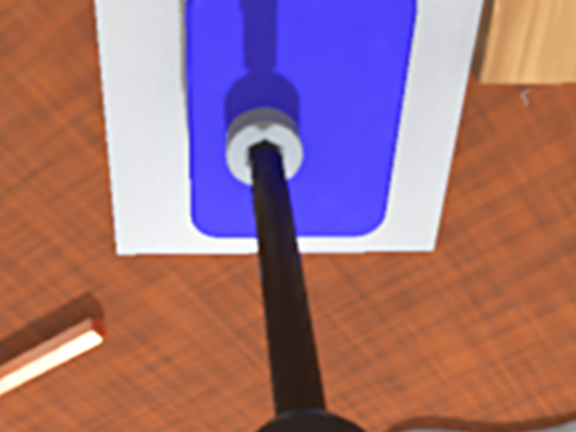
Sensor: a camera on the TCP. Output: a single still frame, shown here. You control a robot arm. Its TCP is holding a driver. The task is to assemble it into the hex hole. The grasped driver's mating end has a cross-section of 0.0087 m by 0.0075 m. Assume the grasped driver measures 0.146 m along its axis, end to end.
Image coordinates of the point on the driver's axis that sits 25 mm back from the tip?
(276, 234)

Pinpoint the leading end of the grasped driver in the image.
(265, 160)

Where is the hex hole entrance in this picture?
(264, 155)

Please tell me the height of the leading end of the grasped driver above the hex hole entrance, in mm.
6

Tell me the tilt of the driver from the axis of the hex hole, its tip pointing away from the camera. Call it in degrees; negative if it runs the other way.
-6

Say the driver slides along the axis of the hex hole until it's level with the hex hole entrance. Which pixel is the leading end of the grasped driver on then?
(263, 146)

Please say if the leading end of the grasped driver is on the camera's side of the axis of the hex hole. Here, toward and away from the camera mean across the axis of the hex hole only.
yes

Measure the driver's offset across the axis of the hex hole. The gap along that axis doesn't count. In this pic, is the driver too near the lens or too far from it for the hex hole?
Too near
